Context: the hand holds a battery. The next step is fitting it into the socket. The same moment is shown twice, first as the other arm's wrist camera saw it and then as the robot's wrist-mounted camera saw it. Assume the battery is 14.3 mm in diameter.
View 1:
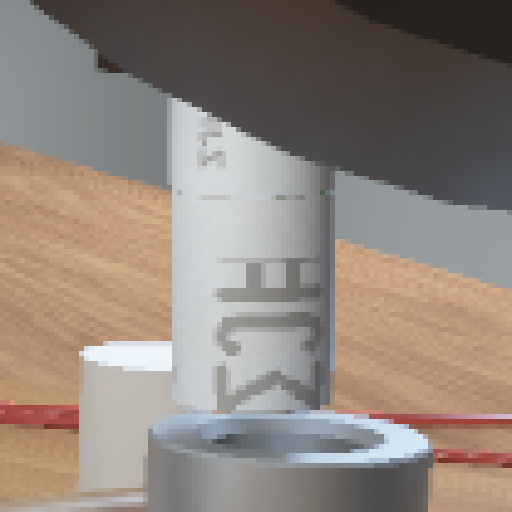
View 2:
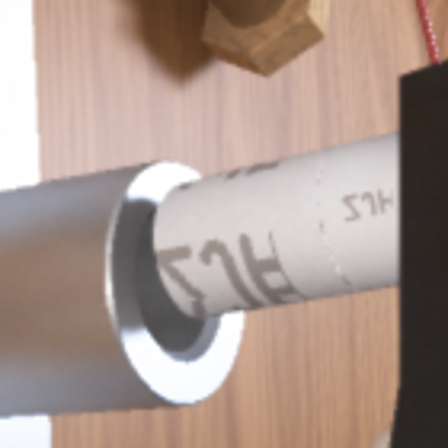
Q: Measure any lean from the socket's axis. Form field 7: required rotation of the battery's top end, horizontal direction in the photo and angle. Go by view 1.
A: Right, 3°
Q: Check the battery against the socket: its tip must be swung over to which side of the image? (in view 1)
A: Left
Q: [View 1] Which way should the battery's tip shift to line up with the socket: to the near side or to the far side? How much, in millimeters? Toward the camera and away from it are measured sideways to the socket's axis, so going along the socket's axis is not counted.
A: 0.4 mm to the far side
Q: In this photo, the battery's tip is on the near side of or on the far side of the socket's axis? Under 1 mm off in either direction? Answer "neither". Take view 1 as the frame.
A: neither
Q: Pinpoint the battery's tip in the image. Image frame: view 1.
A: (253, 403)
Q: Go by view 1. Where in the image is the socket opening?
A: (290, 434)
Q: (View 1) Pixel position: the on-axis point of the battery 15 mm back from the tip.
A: (253, 235)
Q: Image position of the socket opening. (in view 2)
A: (182, 280)
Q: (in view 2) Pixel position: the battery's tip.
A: (191, 250)
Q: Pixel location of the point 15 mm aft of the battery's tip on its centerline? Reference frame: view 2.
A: (318, 224)
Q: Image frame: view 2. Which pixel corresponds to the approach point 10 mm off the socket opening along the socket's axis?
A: (264, 270)
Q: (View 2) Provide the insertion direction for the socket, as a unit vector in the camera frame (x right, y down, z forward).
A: [-0.88, 0.17, 0.44]
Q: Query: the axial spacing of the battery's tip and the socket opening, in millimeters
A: 2.7
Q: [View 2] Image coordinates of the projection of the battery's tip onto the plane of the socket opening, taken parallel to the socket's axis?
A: (169, 253)
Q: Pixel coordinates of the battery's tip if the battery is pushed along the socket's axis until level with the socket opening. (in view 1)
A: (251, 433)
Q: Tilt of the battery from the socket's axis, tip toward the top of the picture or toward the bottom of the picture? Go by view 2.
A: Down
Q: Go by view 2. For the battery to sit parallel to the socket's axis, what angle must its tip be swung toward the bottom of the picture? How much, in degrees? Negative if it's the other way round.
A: -3
